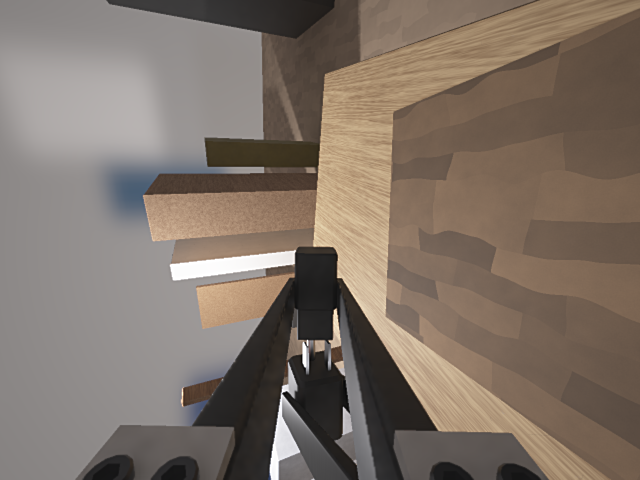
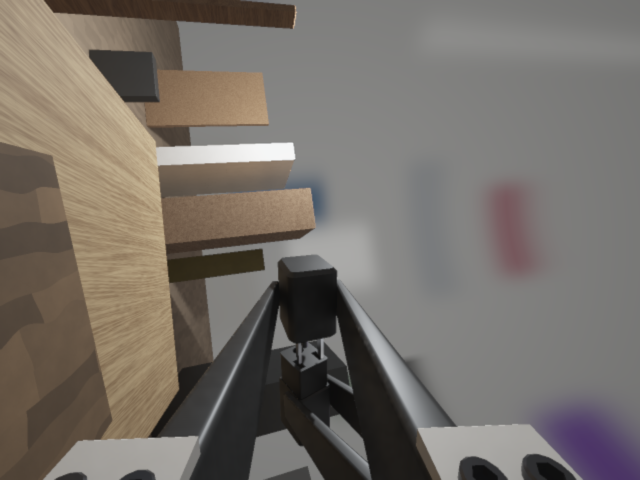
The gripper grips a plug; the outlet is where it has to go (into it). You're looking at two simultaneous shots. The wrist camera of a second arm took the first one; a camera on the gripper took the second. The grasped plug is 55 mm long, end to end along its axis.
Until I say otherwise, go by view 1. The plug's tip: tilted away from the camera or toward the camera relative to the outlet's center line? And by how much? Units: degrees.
away, 1.6 degrees

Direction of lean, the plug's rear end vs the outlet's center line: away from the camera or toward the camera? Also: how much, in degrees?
toward, 1.6 degrees

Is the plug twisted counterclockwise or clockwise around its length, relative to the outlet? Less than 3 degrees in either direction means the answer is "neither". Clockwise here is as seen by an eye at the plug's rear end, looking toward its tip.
clockwise

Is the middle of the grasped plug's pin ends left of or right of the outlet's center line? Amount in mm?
left, 1 mm

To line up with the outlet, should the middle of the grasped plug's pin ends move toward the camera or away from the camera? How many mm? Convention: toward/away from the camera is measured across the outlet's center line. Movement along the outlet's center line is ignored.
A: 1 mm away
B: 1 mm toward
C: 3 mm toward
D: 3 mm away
D

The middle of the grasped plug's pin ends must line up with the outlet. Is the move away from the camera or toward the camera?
away
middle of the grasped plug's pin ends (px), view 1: (314, 338)
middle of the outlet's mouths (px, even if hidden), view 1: (315, 330)
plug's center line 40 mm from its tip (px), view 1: (314, 402)
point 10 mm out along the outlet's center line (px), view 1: (315, 346)
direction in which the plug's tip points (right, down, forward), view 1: [0.00, -0.99, -0.11]
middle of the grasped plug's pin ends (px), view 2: (307, 352)
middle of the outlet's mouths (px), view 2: (303, 355)
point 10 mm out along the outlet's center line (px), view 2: (303, 339)
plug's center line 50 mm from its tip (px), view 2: (305, 270)
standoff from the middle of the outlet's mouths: 3 mm
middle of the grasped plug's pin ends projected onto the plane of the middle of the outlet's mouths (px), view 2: (307, 357)
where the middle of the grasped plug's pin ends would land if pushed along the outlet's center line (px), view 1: (314, 333)

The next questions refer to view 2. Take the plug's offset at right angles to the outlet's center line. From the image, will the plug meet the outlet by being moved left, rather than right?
Yes
